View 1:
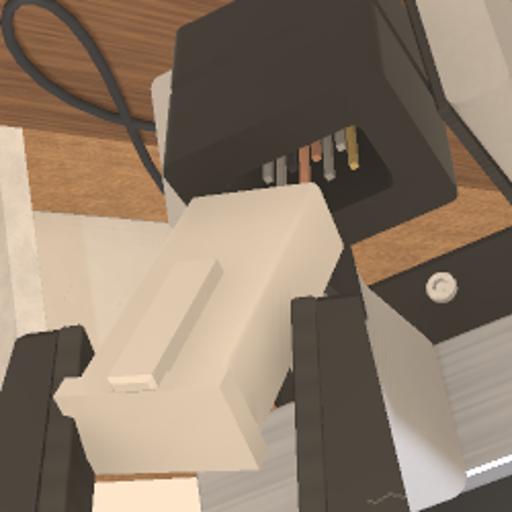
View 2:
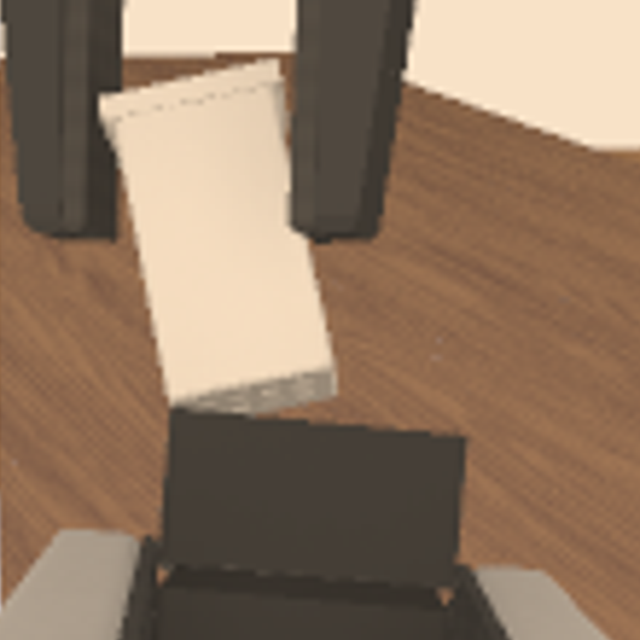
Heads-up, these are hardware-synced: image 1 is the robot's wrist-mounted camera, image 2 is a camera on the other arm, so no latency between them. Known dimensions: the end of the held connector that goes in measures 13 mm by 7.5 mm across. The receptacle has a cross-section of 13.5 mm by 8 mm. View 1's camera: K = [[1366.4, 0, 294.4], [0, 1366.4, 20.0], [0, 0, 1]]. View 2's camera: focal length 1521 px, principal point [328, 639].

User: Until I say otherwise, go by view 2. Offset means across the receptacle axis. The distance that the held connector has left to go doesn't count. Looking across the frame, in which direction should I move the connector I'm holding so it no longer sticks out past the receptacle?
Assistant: To the right.

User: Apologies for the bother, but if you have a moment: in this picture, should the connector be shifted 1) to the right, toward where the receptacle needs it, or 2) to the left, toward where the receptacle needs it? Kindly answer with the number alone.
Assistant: 1

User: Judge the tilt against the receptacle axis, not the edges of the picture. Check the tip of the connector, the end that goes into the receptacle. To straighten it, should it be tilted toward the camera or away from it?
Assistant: Away from it

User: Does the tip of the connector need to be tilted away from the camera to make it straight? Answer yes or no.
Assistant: yes

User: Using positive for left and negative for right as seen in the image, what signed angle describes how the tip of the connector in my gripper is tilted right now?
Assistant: -16.1°

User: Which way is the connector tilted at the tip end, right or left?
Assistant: Right
